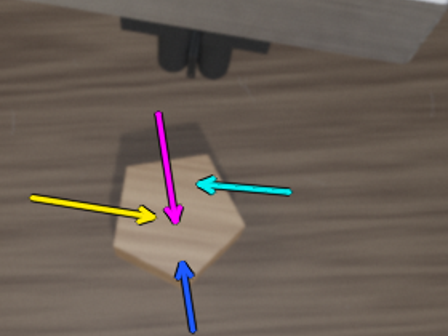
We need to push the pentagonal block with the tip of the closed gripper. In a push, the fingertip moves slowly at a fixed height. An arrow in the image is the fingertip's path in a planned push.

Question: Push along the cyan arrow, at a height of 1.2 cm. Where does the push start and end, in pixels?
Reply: From (288, 192) to (200, 184)

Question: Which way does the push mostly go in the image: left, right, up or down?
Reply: left

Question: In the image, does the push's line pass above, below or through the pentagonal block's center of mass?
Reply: Above it

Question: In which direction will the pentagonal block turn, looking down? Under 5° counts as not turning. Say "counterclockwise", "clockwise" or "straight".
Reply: counterclockwise
